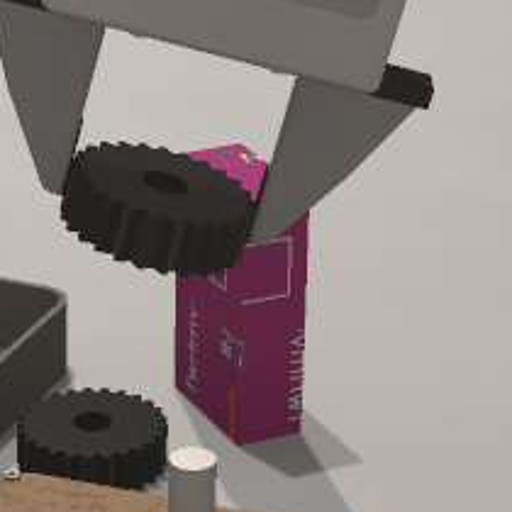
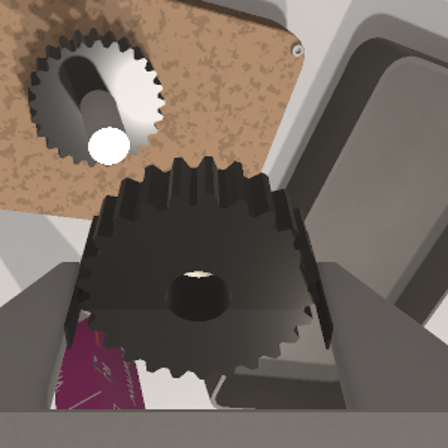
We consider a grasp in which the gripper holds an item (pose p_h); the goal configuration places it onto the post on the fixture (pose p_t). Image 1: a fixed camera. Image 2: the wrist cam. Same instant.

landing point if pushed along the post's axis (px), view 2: (146,128)
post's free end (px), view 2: (109,146)
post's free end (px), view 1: (193,458)
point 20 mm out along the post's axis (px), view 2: (117,177)
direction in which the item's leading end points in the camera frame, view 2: [0.00, -0.56, 0.83]
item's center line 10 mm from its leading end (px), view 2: (198,283)
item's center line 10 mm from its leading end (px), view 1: (160,197)

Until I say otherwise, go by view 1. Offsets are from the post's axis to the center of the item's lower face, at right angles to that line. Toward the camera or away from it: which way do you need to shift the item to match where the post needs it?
Away

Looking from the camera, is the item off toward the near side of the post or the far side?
Near side
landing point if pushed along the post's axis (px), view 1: (147,466)
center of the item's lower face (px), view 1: (150,232)

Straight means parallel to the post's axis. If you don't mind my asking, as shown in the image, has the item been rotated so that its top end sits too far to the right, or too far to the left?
Its top end sits 14° too far to the right.

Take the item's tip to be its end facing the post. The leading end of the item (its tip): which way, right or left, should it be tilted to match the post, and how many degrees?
Right, 14°
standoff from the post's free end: 66.1 mm
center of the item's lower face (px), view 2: (198,254)
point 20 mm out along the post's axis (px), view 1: (194,390)

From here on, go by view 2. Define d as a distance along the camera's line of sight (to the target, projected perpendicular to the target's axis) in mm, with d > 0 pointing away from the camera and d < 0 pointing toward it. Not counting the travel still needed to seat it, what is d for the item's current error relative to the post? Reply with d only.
-1.9

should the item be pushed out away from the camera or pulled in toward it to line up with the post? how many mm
pushed out away from the camera, 1.9 mm

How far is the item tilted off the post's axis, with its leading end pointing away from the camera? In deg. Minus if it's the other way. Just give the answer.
+3

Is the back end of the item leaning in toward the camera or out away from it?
toward
